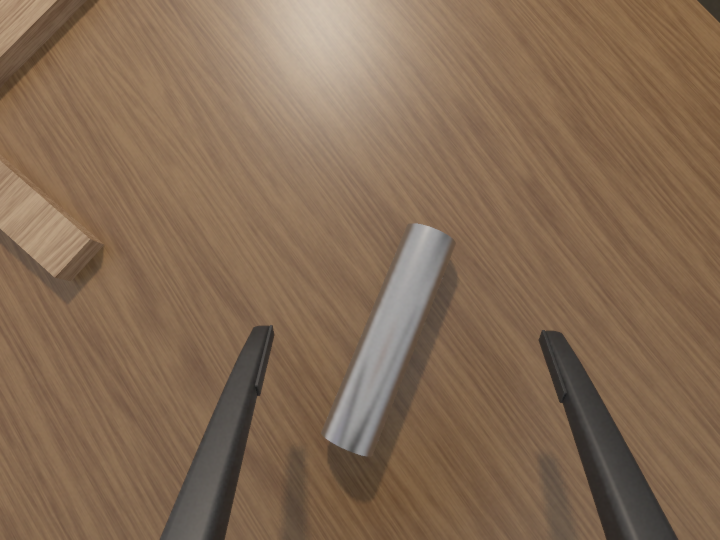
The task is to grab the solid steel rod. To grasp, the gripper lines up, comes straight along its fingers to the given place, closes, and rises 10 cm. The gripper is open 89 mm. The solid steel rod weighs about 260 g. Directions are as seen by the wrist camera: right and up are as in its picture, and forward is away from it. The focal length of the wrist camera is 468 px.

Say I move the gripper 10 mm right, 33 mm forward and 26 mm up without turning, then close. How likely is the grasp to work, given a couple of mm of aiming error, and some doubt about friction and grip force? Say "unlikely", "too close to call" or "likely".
too close to call

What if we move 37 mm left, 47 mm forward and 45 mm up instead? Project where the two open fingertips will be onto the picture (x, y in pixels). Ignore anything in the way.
[209, 212] and [412, 214]

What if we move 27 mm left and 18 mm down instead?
[195, 383] and [460, 389]

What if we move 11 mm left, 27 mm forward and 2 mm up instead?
[259, 317] and [485, 321]

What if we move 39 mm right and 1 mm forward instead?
[388, 329] and [654, 334]
